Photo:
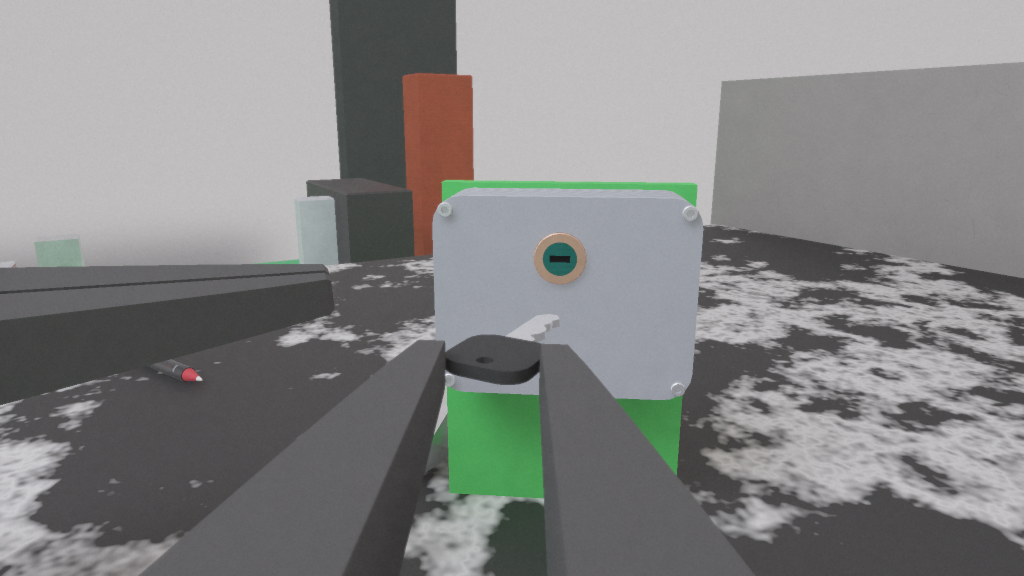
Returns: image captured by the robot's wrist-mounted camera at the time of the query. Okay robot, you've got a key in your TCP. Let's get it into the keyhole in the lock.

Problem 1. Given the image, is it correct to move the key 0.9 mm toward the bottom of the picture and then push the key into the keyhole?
Not yet. That move goes the wrong way. Tilt the key's back end 20° to the right, pivoting on its tip. Shift the key 0.9 mm toward the top of the picture. Then guide it straight in.
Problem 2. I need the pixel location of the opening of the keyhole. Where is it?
(559, 259)
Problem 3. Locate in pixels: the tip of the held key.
(553, 318)
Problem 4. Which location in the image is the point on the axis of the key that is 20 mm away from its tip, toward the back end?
(524, 339)
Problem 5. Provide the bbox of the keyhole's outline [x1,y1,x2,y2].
[549, 255, 570, 262]
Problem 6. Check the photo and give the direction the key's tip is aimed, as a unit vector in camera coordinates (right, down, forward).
[0.43, -0.22, 0.88]
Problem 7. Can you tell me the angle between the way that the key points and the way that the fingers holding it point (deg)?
25
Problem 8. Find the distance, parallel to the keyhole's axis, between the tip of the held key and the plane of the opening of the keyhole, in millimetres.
Hard to tell from nearly end-on: about 72 to 99 mm. A look from the side would settle it.
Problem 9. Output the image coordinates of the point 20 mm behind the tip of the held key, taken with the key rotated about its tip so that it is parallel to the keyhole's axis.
(550, 341)
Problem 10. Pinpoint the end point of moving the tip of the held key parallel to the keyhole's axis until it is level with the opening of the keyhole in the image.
(560, 261)
